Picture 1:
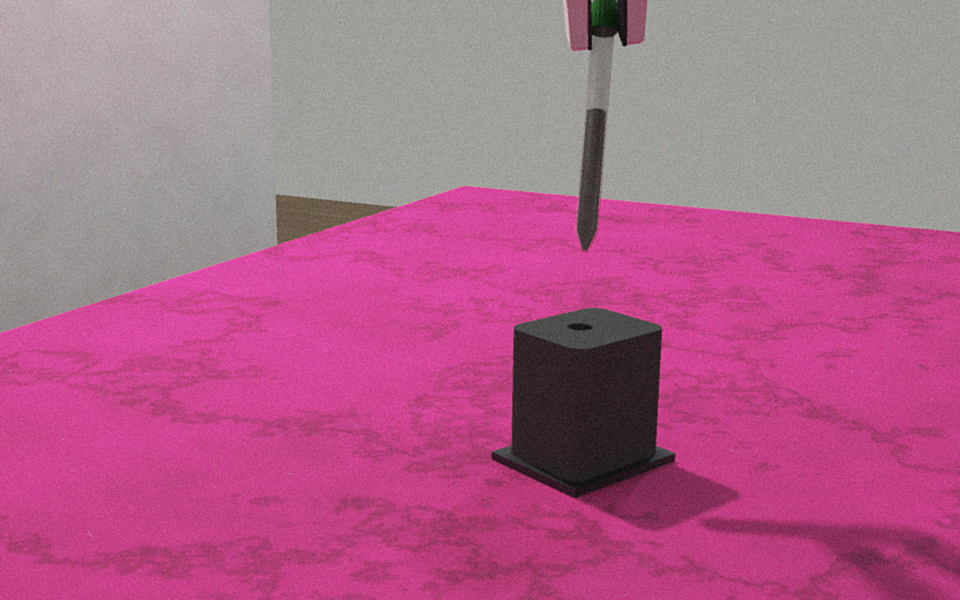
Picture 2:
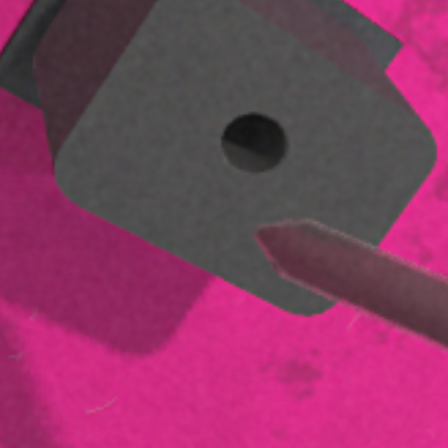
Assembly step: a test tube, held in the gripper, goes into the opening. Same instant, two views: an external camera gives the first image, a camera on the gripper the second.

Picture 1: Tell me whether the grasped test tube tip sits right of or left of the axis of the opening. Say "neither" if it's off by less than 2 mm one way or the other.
neither
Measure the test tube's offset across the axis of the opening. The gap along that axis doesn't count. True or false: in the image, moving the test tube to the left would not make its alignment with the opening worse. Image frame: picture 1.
True
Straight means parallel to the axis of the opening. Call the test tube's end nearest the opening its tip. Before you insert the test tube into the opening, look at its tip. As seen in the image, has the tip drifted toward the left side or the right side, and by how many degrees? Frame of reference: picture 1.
The left side, 3 degrees
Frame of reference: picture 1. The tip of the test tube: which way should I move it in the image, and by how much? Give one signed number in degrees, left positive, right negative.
-3°
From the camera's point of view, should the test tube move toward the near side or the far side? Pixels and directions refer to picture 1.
Toward the far side.
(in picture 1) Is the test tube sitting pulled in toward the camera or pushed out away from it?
Pulled in toward the camera, 4 mm.
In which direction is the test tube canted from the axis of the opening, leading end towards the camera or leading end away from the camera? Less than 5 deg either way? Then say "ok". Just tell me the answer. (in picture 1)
towards
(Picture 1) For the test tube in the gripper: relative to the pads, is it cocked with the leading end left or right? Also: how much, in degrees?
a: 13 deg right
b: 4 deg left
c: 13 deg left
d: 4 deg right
c
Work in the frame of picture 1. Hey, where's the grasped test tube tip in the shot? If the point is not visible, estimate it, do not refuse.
(584, 252)
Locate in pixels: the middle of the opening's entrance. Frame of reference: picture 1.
(580, 326)
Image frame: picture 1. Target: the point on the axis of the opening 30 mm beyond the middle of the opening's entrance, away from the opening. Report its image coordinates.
(583, 242)
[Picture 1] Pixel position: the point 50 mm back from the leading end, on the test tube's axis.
(596, 115)
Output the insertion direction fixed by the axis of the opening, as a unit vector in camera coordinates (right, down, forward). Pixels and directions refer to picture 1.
[-0.01, 0.97, 0.26]
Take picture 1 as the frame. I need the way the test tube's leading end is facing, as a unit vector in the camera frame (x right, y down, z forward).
[-0.10, 0.97, -0.23]
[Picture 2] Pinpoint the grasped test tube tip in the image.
(259, 232)
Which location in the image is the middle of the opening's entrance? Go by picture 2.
(254, 144)
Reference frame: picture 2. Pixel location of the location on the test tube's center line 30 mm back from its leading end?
(428, 306)
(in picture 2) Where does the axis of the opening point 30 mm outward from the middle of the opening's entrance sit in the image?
(296, 228)
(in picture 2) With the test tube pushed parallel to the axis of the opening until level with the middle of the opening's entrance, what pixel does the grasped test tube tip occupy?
(224, 154)
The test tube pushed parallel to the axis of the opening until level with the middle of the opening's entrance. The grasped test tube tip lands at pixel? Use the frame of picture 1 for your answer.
(582, 330)
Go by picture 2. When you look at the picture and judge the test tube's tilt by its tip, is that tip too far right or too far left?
The tip is too far left.
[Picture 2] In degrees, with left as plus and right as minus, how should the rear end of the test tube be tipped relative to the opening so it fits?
+28°
